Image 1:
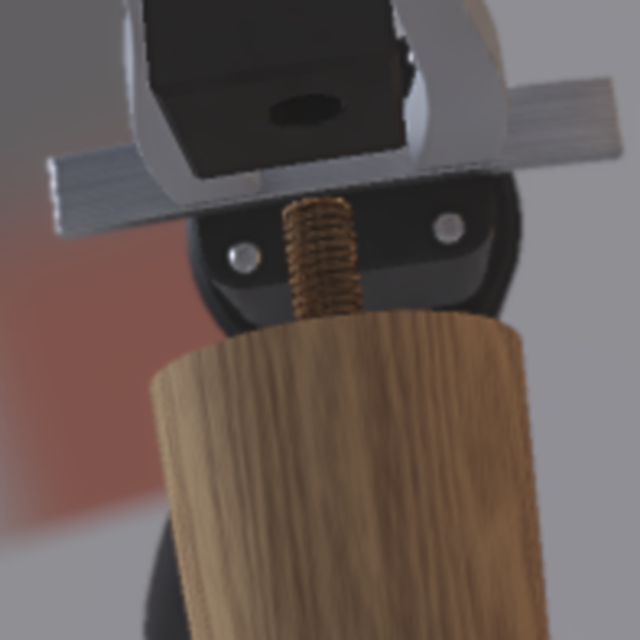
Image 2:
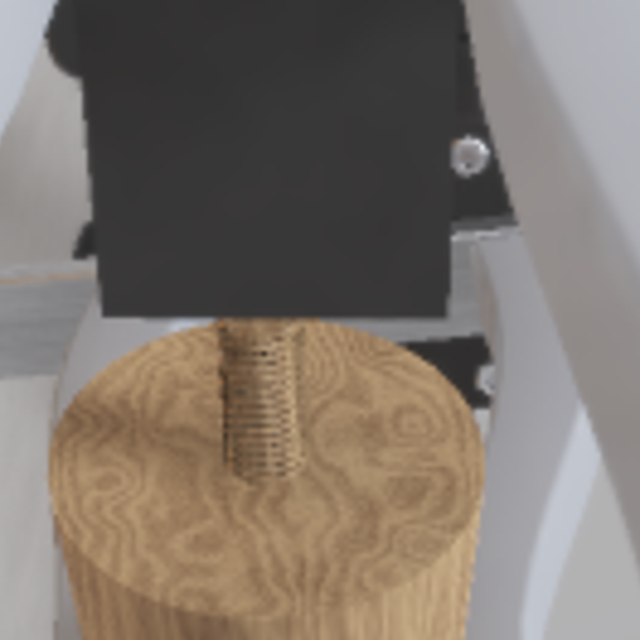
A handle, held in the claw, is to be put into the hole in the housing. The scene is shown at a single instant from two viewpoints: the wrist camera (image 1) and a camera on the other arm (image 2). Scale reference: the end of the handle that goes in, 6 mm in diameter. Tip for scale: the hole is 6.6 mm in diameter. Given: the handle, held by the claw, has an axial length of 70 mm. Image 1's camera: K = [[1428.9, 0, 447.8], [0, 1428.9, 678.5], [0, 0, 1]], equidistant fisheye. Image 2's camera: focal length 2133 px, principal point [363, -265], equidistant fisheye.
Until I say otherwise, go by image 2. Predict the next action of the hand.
It's lined up and straight, so guide it straight in.
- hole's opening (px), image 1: [305, 112]
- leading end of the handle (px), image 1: [316, 209]
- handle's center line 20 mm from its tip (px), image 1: [346, 439]
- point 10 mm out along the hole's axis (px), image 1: [319, 218]
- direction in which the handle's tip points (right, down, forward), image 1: [-0.14, -0.99, 0.02]
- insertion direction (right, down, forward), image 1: [-0.14, -0.99, 0.02]
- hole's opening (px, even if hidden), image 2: [254, 201]
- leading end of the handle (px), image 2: [260, 309]
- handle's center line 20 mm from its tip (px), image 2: [268, 515]
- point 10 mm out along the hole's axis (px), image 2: [258, 319]
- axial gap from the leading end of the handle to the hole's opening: 9.1 mm
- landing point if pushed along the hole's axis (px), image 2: [256, 201]
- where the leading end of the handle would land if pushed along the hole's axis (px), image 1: [304, 112]
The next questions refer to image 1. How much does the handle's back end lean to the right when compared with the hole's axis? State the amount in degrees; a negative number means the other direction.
0
